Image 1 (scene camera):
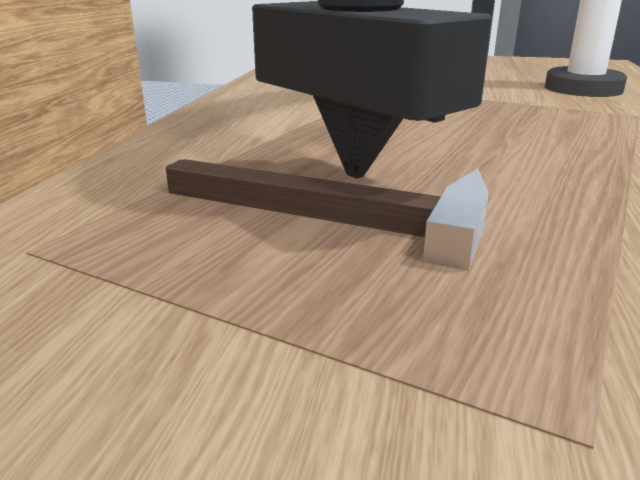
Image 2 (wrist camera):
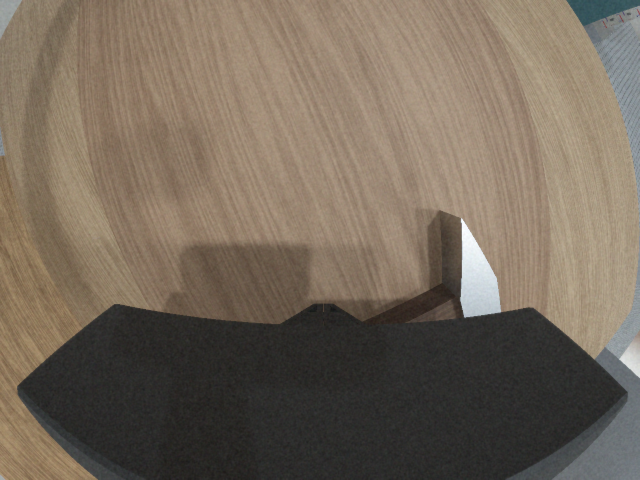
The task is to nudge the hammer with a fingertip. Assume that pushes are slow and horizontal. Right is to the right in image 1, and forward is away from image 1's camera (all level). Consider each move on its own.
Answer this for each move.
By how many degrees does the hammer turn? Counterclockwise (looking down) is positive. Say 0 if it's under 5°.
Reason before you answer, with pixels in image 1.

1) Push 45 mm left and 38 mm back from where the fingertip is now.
Center of mass: (439, 215)
Path: (355, 175) to (283, 197)
Looking along the push, its line passes 74 mm right of the center of mass.
Pushing on the right turns it counterclockwise.
Answer: 20

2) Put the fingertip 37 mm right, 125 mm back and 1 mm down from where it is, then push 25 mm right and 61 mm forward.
Center of mass: (439, 215)
Path: (449, 272) to (472, 217)
Looking along the push, its line passes 18 mm right of the center of mass.
Pushing on the right turns it counterclockwise.
Answer: 19

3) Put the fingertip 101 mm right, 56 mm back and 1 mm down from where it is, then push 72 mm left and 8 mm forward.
Center of mass: (439, 215)
Path: (537, 211) to (409, 206)
Looking along the push, its line passes 10 mm right of the center of mass.
Pushing on the right turns it counterclockwise.
Answer: 55
